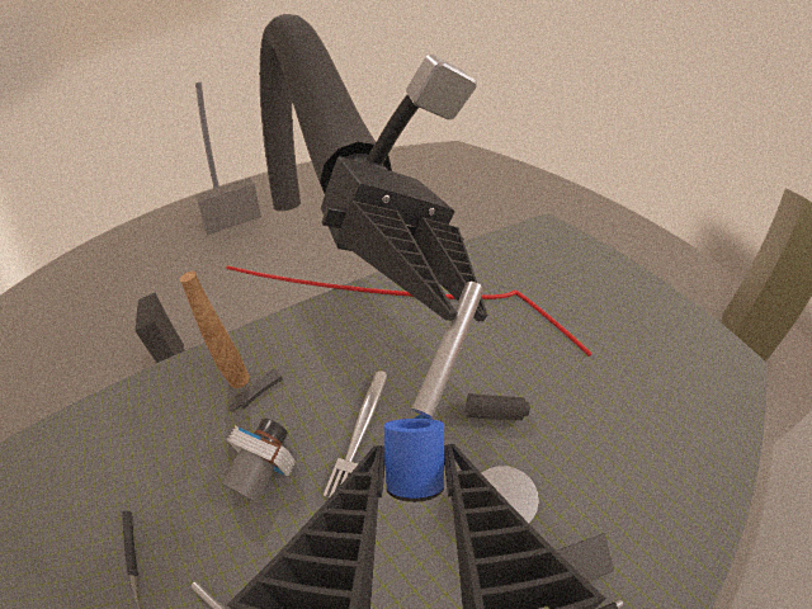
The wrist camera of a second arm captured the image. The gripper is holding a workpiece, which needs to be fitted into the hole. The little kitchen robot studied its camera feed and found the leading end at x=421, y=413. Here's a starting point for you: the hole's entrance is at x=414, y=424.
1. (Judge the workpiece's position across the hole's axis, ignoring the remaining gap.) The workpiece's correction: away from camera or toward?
Toward the camera.
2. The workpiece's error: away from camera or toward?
Away from the camera.
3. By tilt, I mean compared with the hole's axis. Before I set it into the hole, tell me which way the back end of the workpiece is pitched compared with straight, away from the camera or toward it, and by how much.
Away from the camera by 21°
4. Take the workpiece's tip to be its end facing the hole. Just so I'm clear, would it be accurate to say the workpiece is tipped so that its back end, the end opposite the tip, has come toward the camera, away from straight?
No
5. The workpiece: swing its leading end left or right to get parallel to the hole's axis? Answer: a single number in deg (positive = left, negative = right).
-25
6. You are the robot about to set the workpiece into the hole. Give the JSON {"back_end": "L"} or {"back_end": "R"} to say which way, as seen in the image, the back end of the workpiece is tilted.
{"back_end": "R"}
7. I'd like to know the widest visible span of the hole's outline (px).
31 px
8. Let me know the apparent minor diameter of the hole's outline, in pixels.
7 px
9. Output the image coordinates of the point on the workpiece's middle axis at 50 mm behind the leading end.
x=464, y=313
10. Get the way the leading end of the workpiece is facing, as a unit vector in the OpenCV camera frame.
[-0.41, 0.80, -0.44]
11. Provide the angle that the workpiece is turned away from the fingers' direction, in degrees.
50 degrees
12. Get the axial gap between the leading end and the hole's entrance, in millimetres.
3.8 mm
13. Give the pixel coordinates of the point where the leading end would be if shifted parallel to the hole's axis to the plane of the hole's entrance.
x=421, y=422
